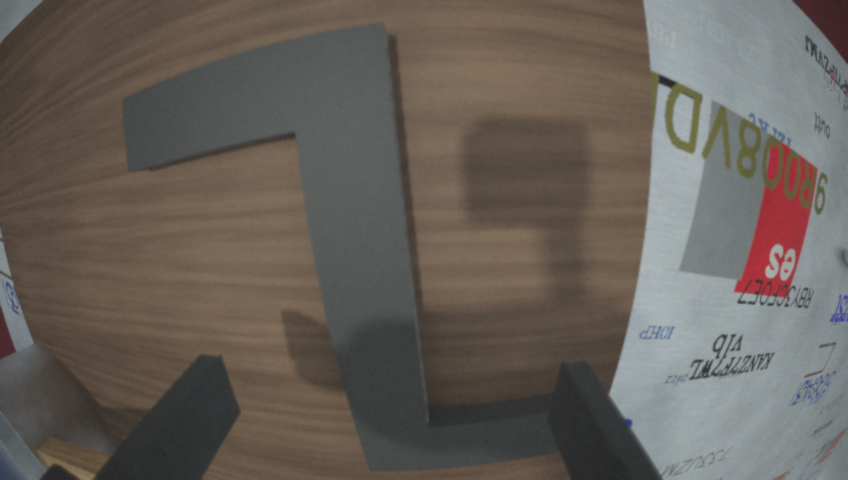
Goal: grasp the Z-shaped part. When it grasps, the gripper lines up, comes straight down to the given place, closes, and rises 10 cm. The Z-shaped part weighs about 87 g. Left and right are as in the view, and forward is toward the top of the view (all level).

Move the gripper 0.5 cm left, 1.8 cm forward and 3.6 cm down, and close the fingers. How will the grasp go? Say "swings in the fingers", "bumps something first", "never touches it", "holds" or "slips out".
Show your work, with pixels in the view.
Open fingertips: (253, 281) and (512, 283)
Their height above the table: 0.3 cm
Way in: clear.
The fingers overlap it by 0.8 cm from their tips.
Width at the pads: 2.9 cm
Once gripped, the pads press on it head-on.
Weight: about 87 g
Center of mass: (369, 298), 0.4 cm horizontally from the middle of where it's gripped
The pads can hold that.
Answer: holds

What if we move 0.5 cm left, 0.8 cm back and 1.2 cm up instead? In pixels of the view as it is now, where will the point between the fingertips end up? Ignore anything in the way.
(363, 452)

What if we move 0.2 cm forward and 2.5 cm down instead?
(392, 342)
